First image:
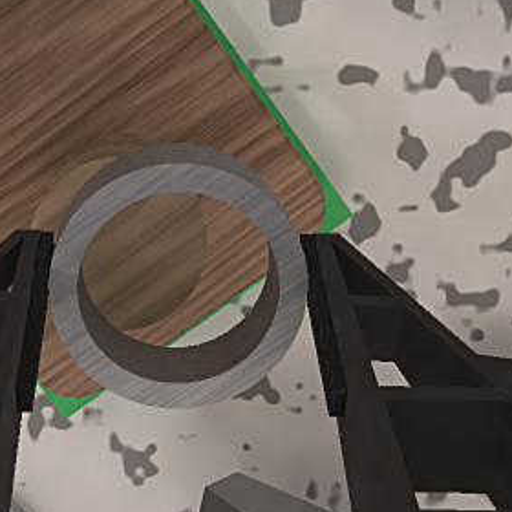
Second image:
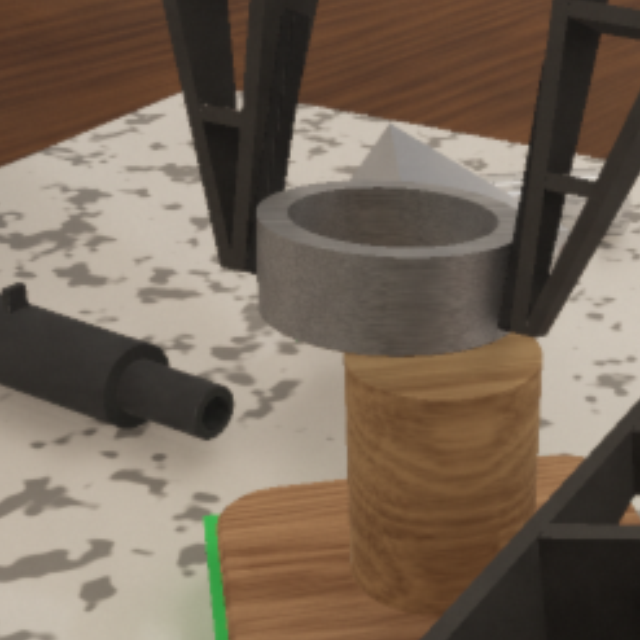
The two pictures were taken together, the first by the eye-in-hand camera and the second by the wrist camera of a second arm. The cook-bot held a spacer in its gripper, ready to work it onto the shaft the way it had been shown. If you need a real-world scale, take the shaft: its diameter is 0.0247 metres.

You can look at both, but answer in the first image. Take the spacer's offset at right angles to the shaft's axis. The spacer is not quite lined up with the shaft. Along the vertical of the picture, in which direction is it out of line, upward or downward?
Downward
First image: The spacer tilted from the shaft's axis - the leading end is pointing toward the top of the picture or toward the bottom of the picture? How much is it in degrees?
up, 5°
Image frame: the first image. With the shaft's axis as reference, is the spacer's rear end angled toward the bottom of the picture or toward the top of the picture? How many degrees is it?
down, 5°
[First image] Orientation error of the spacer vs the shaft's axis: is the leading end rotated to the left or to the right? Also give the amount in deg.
left, 1°
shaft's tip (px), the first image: (118, 245)
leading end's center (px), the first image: (174, 260)
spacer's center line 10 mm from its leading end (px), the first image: (177, 284)
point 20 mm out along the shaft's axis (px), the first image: (113, 278)
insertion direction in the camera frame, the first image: [0.02, -0.21, 0.98]
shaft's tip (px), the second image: (444, 352)
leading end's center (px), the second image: (392, 308)
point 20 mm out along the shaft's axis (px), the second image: (445, 203)
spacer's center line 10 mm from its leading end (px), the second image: (394, 233)
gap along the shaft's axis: 4 mm
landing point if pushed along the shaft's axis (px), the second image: (393, 335)
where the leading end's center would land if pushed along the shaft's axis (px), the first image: (174, 254)
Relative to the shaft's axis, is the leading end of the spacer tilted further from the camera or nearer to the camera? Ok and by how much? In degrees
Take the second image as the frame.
nearer, 5°
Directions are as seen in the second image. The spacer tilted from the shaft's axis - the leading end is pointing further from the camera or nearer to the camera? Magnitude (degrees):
nearer, 5°
